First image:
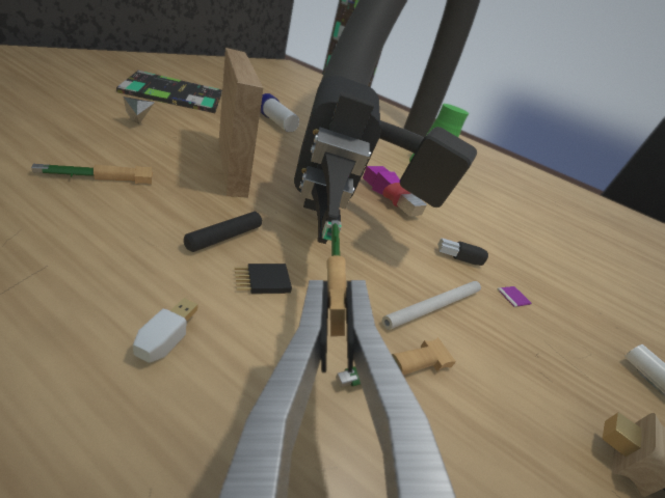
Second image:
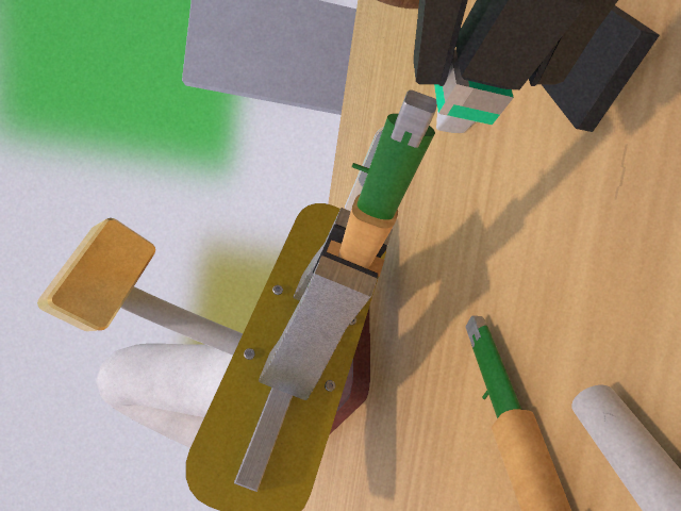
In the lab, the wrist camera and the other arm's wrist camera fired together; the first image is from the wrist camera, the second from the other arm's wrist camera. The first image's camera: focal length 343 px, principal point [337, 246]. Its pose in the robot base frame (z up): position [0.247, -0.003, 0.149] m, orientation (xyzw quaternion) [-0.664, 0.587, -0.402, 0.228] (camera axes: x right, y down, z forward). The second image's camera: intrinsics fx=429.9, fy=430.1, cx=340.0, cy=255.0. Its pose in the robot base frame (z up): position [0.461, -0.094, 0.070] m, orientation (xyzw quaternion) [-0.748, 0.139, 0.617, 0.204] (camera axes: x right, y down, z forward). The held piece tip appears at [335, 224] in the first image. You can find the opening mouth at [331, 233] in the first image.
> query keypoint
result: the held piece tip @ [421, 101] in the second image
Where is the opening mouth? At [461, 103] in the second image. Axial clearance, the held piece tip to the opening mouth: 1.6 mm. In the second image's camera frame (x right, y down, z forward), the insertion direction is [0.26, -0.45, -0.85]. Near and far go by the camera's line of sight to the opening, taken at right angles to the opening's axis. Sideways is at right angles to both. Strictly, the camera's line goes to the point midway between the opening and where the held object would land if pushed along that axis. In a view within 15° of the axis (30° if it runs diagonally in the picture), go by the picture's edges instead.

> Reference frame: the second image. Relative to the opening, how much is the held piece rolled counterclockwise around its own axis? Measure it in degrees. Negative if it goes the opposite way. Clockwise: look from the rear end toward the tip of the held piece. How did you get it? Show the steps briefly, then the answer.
Across its tip, its midline runs from [405, 95] to [437, 107]
Matched to the opening, that would run from [405, 98] to [437, 103]
So it's rolled about 18° counterclockwise
So: 18
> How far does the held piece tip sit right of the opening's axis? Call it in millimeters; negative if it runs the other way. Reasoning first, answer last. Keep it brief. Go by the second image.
Tip at [421, 101], opening at [461, 103]
Gap along the axis ≈ 1.6 mm
Pushed straight in, it lands at [425, 94]
Its miss has a component of 35.4 px left
Scale that way ≈ 5.65 px/mm
Offset = 35.4 / 5.65 = 6.3 mm
So: -6.3
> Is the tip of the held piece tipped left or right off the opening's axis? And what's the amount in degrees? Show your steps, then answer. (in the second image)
Tip at [421, 101]
50 mm back along its center line: [361, 242]
If it were straight, that would be at [346, 237]
The difference has a component of 16.0 px right
At about 3.59 px/mm, that's 16.0 / 3.59 = 4.5 mm
Its rear end leans asin(4.5 / 50) = 5° that way, so its tip points left
So: Left, 5 degrees
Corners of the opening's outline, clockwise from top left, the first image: [329, 227], [337, 229], [334, 239], [325, 236]
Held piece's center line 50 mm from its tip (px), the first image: [336, 287]
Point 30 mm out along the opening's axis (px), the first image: [332, 263]
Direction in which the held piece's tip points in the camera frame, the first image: [-0.02, -0.62, 0.78]
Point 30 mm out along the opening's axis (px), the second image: [398, 197]
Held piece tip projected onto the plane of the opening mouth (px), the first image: [335, 223]
